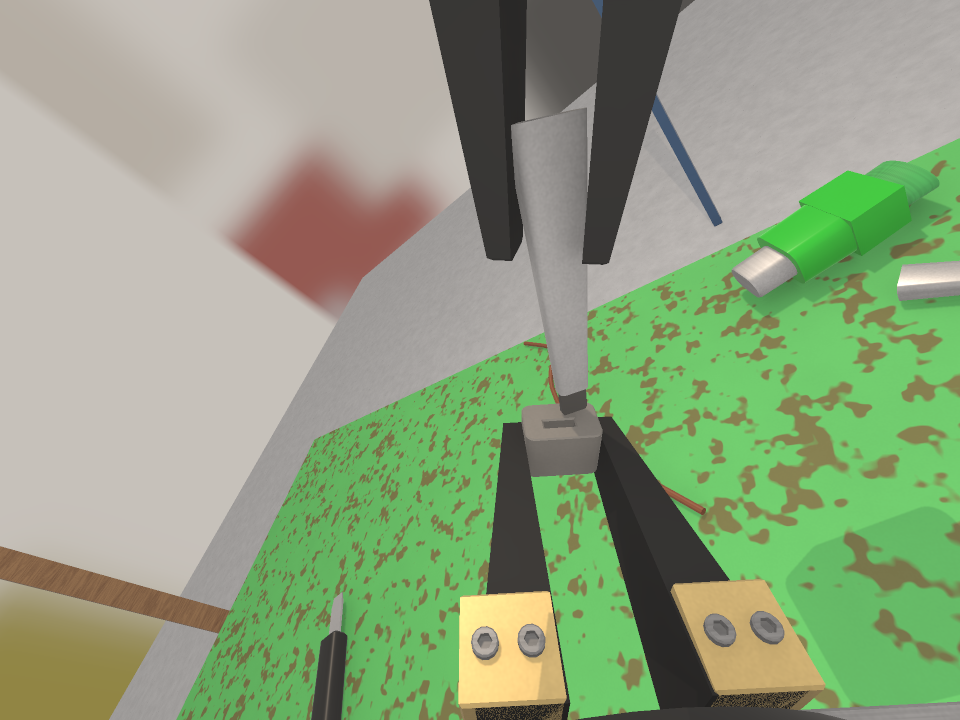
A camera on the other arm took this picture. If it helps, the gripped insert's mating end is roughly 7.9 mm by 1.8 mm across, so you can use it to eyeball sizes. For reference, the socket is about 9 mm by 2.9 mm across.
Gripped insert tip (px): [573, 410]
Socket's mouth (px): [559, 422]
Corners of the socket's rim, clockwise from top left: [543, 420], [573, 418], [575, 425], [544, 427]
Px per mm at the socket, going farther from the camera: 2.4
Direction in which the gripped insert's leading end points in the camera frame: [0.19, 0.84, 0.50]
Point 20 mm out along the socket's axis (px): [563, 367]
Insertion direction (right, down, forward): [0.06, 0.81, 0.58]
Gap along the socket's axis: 0.6 mm
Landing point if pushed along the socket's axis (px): [573, 411]

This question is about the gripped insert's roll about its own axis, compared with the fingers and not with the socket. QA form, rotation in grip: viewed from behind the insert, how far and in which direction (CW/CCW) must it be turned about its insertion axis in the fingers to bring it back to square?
31° CW

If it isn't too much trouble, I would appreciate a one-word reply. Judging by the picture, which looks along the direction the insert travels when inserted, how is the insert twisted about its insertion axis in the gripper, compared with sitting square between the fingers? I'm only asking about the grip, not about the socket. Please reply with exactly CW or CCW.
CCW

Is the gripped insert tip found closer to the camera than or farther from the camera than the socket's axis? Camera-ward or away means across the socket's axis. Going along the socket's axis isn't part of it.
Farther

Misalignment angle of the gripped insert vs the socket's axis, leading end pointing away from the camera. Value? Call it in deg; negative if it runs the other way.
-3

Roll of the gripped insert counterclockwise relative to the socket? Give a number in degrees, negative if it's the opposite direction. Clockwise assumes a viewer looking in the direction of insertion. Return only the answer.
15

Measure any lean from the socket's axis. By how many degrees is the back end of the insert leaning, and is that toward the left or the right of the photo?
8°, toward the left.

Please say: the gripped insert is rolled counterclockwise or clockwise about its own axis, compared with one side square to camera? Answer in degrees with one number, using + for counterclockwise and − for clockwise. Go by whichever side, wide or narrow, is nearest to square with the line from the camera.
23
